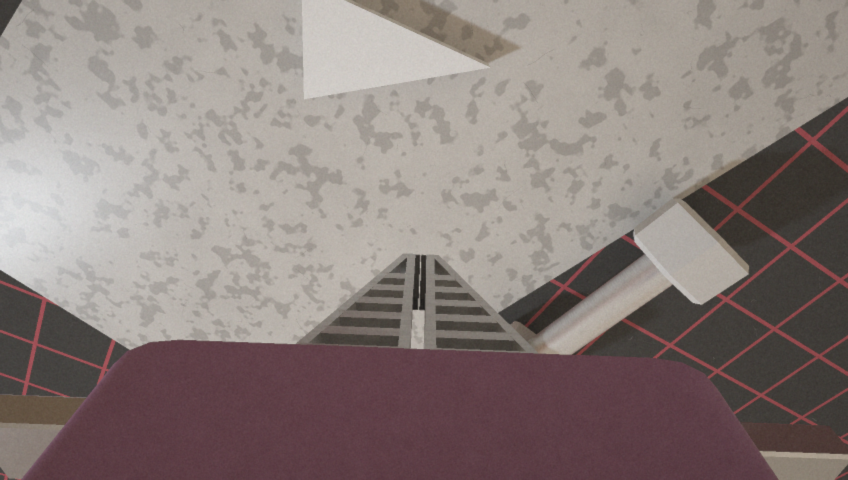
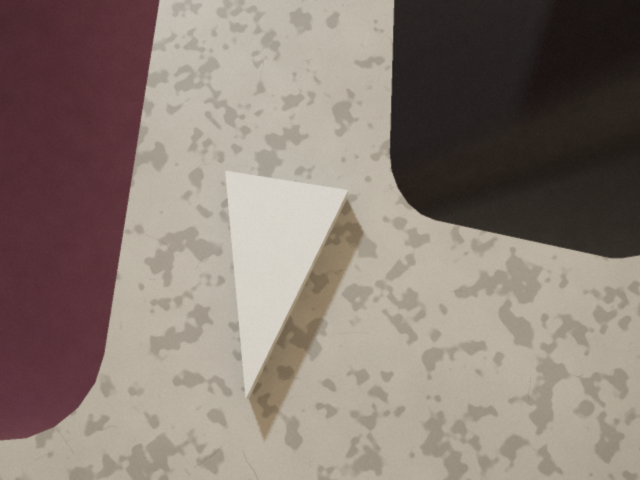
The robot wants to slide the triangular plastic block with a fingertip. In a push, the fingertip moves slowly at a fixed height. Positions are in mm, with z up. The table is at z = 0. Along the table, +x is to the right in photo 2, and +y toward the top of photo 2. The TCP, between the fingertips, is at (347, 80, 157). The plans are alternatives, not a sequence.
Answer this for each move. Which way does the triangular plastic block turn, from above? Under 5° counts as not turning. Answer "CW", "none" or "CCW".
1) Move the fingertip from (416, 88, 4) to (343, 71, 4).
CW
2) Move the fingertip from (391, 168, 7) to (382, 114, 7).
none
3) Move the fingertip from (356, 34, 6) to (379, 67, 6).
CCW
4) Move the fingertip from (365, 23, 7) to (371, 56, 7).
none
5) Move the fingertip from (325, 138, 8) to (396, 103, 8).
CW
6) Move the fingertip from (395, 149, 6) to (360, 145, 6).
CCW
